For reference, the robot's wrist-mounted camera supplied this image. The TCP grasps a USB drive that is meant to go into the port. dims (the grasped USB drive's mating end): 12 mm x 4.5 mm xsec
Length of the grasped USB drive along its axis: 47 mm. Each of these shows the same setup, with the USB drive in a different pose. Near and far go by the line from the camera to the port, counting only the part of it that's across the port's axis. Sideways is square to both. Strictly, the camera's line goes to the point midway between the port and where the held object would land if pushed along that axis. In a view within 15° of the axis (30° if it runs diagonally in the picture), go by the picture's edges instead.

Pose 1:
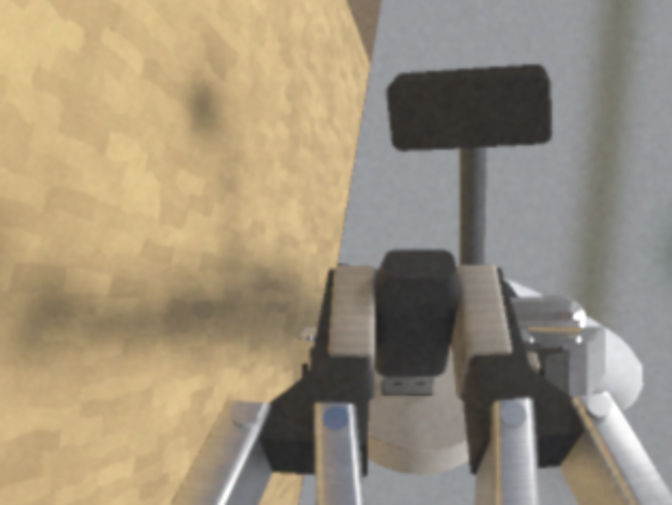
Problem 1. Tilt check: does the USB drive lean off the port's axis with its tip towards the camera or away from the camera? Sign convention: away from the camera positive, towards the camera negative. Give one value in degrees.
0

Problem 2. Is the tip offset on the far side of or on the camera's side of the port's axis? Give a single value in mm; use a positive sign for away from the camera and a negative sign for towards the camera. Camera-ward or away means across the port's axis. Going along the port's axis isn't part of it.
0.0

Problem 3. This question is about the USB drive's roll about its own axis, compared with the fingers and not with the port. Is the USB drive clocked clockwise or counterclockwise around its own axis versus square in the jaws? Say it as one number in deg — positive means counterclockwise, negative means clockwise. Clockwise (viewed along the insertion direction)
0

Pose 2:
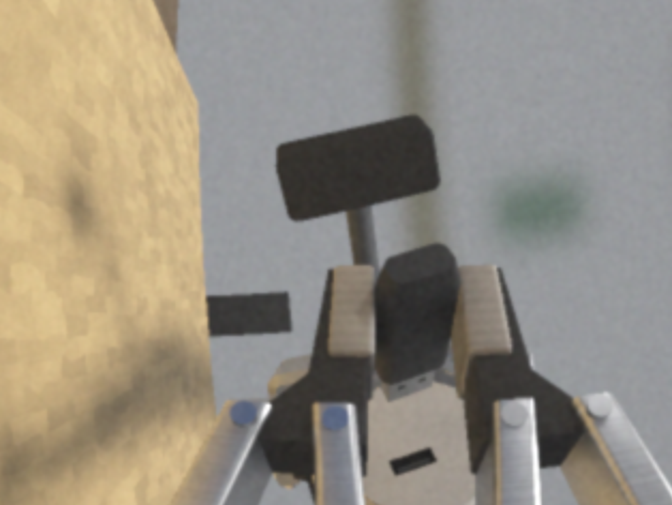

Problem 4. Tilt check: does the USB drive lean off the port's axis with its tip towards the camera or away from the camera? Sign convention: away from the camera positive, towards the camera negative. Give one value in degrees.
1

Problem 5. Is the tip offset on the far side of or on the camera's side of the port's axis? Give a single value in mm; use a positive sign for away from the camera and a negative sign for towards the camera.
8.2

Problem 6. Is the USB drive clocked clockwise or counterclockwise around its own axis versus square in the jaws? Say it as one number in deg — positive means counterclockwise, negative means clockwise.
23

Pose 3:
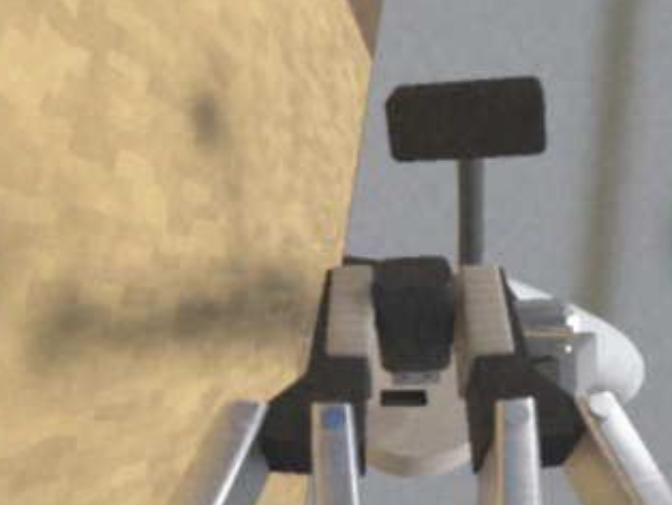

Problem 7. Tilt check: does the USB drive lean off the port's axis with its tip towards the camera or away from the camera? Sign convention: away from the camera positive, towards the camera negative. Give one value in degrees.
5

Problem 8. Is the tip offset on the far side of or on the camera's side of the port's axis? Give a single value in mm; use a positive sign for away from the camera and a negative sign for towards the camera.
0.5

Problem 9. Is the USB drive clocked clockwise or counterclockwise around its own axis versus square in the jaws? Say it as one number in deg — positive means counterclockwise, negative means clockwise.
0

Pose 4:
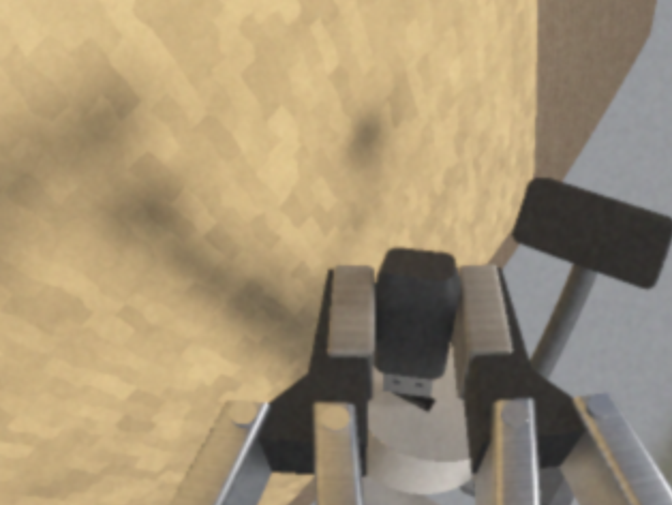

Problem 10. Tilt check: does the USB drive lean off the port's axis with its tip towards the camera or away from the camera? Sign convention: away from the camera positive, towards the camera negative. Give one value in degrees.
14

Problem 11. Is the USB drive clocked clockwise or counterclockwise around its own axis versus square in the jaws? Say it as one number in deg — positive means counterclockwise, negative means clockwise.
-9

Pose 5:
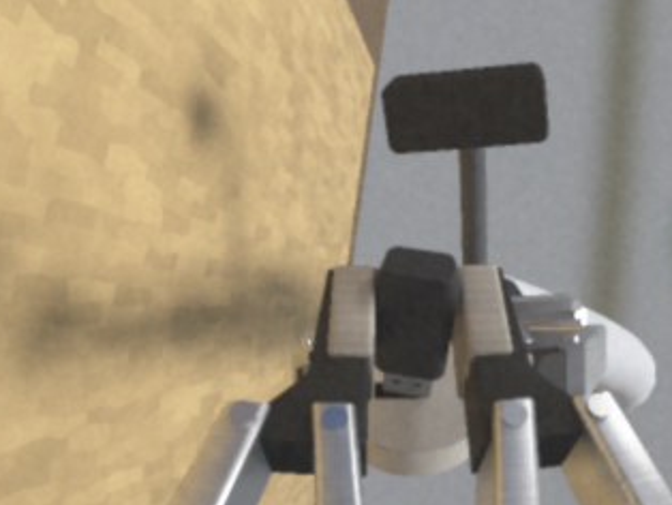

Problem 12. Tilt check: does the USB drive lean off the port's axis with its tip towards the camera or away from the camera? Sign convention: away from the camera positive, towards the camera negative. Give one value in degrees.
0

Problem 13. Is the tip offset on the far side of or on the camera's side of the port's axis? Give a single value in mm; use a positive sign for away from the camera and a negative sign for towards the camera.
0.2

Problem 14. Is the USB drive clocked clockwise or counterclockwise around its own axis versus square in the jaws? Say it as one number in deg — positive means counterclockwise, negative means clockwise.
-12
